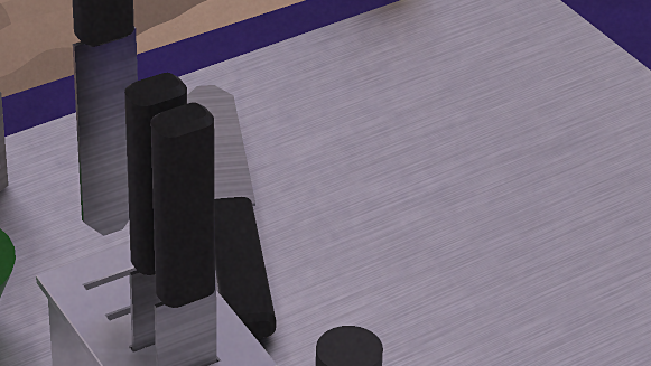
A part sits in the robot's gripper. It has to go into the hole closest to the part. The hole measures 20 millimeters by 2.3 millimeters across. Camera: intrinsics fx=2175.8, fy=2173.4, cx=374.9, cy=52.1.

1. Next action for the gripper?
It's lined up and straight, so push it straight in.
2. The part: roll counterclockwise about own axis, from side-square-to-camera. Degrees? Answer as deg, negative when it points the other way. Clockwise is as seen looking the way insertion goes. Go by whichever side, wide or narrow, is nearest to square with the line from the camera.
24
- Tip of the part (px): x=112, y=232
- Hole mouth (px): x=115, y=276
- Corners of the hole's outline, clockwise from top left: x=83, y=284, x=142, y=263, x=146, y=267, x=87, y=289
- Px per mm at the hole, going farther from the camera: 2.2
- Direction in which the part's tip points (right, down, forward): [-0.04, 0.82, 0.57]
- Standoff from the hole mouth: 17.7 mm
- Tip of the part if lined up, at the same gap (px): x=113, y=231
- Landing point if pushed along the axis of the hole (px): x=114, y=276
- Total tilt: 0°
